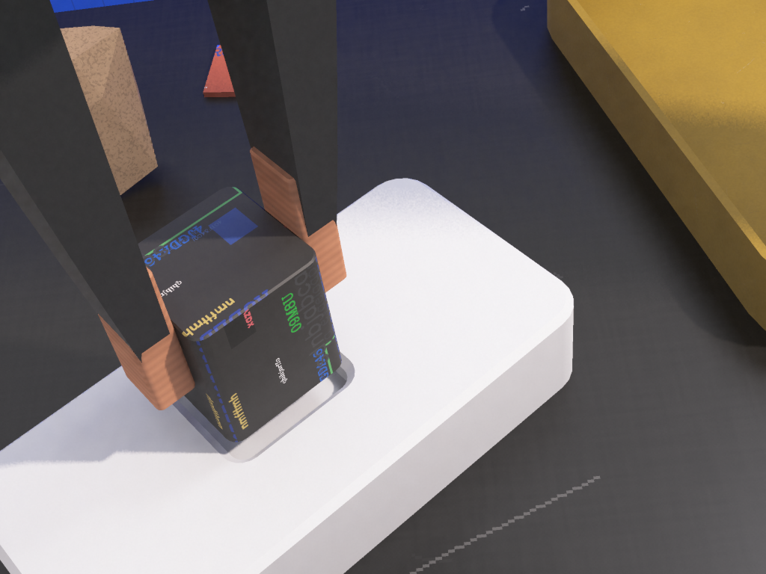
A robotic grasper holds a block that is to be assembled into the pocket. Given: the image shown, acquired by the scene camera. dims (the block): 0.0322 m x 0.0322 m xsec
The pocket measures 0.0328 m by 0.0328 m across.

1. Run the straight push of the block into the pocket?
Yes. It's lined up and straight, so guide it straight in.

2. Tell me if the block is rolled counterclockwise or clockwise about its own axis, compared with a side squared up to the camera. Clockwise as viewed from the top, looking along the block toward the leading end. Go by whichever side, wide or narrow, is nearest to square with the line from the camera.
counterclockwise

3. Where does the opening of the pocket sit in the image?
(253, 374)

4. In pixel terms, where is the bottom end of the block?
(250, 364)

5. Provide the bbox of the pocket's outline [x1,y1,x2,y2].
[156, 297, 352, 461]

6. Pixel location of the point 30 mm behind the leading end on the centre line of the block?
(220, 278)

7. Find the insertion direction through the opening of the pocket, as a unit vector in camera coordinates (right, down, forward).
[0.11, 0.64, 0.76]

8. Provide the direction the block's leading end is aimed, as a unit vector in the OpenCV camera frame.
[0.13, 0.65, 0.75]

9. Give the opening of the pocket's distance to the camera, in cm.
27.5 cm

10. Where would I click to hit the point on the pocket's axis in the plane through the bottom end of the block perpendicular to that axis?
(250, 364)

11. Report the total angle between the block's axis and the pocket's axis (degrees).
1 deg
